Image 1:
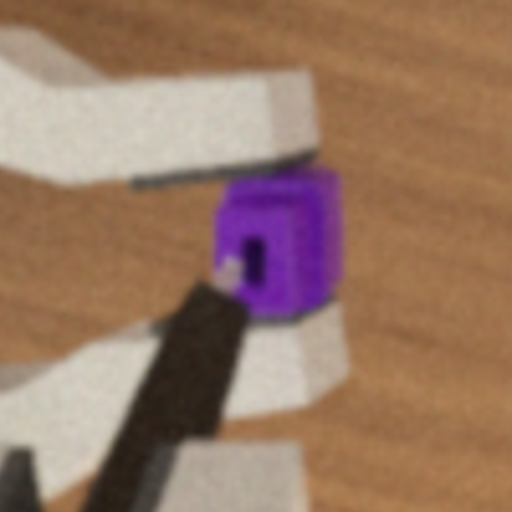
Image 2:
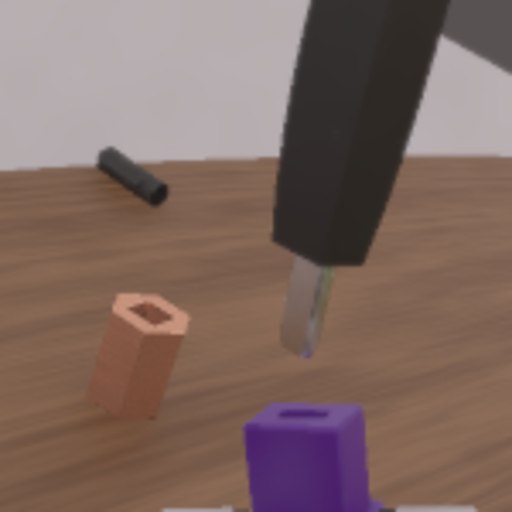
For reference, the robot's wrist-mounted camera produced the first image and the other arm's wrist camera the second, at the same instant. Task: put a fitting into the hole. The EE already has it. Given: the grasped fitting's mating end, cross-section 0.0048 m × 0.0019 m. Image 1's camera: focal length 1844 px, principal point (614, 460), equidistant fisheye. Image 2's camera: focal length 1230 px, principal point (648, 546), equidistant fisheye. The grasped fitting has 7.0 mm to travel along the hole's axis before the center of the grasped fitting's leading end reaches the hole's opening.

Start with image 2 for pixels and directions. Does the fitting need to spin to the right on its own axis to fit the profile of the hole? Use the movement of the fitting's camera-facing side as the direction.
yes
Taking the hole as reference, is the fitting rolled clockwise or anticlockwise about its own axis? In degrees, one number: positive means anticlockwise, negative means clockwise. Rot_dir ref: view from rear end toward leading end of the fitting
-30
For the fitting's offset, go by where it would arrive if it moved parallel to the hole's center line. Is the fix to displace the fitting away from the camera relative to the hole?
Yes
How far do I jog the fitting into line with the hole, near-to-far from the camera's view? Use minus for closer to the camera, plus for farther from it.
+1.2 mm
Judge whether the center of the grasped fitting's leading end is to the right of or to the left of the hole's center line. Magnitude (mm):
0.3 mm left
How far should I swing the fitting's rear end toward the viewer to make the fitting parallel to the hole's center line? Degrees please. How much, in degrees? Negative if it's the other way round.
-6
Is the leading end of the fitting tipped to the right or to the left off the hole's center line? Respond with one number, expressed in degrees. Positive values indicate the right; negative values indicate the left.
-15
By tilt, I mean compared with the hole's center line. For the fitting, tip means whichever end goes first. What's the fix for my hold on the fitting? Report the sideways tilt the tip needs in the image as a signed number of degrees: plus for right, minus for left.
15°
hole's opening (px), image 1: (253, 261)
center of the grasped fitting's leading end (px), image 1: (227, 275)
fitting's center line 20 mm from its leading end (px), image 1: (186, 375)
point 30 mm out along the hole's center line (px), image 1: (186, 317)
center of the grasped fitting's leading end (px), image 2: (296, 351)
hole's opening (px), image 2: (303, 414)
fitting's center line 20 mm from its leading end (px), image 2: (339, 157)
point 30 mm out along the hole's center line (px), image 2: (286, 119)
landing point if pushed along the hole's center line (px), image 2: (301, 418)
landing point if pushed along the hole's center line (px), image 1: (241, 263)
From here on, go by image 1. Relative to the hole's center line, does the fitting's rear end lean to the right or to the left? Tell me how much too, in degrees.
0 degrees
